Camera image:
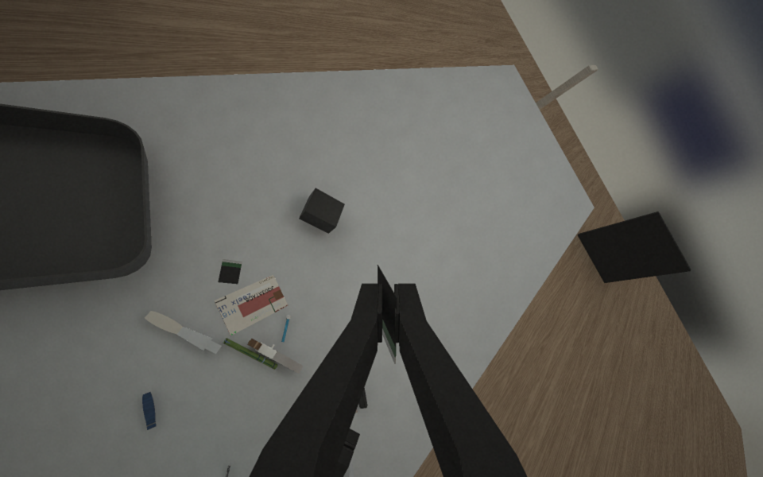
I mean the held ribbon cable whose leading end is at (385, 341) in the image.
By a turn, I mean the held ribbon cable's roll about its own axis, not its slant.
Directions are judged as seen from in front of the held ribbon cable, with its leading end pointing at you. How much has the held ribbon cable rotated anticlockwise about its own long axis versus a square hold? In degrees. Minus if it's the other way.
-18.5

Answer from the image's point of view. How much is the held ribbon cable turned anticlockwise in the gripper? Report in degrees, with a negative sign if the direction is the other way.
18.5

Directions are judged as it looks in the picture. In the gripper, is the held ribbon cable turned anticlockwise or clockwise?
Anticlockwise
